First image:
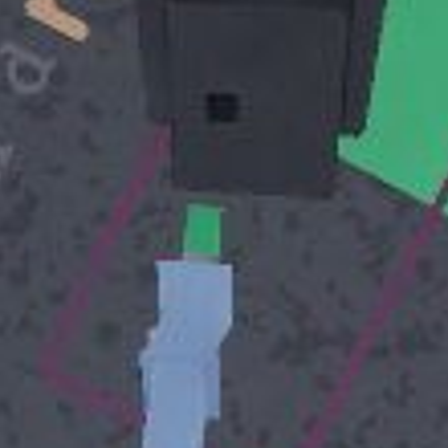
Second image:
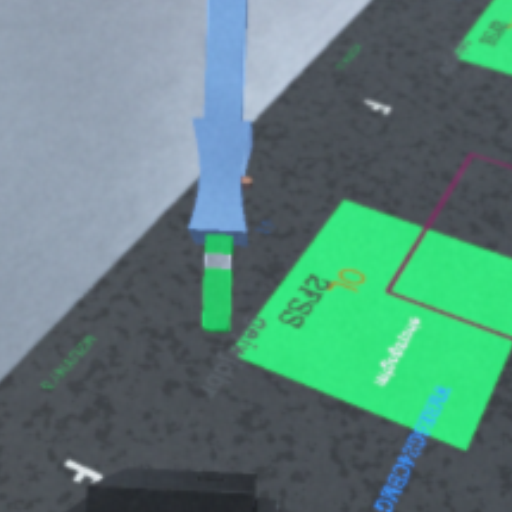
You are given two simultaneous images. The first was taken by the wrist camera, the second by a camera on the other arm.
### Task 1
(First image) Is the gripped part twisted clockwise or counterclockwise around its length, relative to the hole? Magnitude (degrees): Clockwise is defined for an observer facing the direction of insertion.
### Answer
Hard to tell from this view: somewhere between 5 deg clockwise and 32 deg counterclockwise. A closer look or another angle would help.
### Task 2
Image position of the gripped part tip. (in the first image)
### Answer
(205, 218)
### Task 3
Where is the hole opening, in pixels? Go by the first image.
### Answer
(221, 108)
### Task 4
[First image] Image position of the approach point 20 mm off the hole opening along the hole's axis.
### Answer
(209, 193)
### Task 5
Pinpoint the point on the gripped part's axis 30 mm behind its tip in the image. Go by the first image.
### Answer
(183, 376)
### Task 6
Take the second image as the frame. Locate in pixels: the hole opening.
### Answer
(210, 479)
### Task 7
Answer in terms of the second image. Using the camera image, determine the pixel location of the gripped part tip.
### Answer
(216, 330)
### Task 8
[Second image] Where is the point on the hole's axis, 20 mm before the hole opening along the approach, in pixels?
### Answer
(215, 363)
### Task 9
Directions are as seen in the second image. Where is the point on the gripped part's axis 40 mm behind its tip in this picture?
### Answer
(225, 78)
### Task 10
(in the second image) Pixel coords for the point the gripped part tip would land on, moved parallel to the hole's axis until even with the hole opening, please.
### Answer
(210, 479)
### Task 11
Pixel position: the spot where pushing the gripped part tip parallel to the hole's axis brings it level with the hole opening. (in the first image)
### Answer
(221, 108)
